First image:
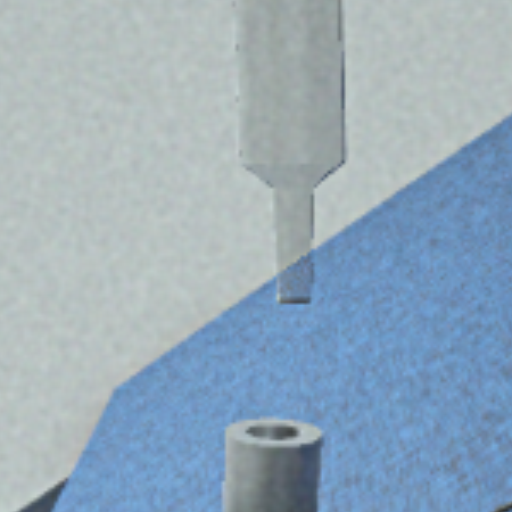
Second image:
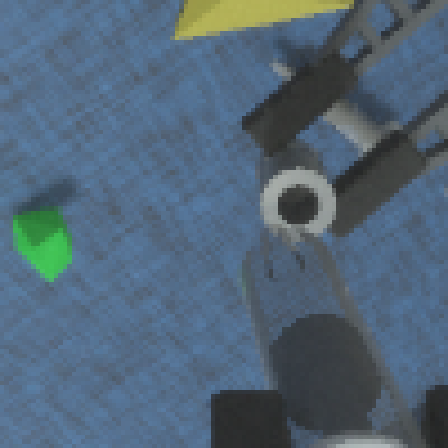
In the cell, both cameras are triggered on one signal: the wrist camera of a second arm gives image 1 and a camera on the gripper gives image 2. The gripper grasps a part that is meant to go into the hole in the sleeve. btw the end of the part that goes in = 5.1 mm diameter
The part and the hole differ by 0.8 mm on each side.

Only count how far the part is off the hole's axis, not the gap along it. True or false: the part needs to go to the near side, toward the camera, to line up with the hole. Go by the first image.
True
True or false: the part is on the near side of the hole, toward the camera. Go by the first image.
False
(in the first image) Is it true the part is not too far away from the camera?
No
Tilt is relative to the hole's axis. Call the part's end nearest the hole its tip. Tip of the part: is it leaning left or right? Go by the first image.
Right.
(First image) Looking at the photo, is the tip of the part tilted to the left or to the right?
To the right.
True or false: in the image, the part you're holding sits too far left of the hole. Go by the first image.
False
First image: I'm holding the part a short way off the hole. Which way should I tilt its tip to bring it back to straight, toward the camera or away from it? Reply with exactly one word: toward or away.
toward
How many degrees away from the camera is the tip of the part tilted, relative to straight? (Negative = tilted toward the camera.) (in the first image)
3°
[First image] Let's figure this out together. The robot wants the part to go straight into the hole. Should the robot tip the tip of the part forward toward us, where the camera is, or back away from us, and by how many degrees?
Forward toward us, 3 degrees.
